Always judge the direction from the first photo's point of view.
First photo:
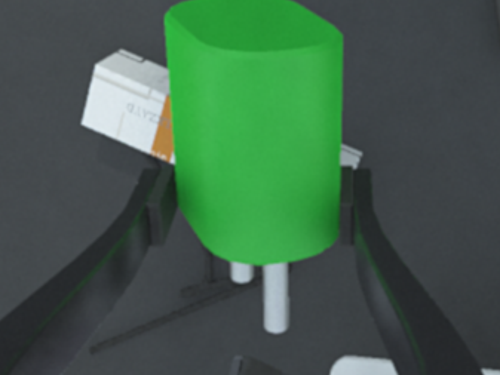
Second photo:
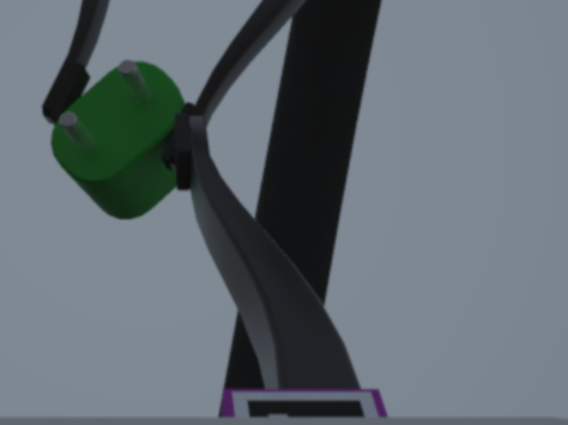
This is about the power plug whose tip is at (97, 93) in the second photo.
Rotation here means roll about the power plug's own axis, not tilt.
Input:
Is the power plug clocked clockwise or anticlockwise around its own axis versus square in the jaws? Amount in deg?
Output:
25° anticlockwise
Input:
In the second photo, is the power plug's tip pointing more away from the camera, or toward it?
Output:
toward
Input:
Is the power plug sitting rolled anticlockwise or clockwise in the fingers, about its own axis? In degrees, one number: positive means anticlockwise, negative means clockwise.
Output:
+25
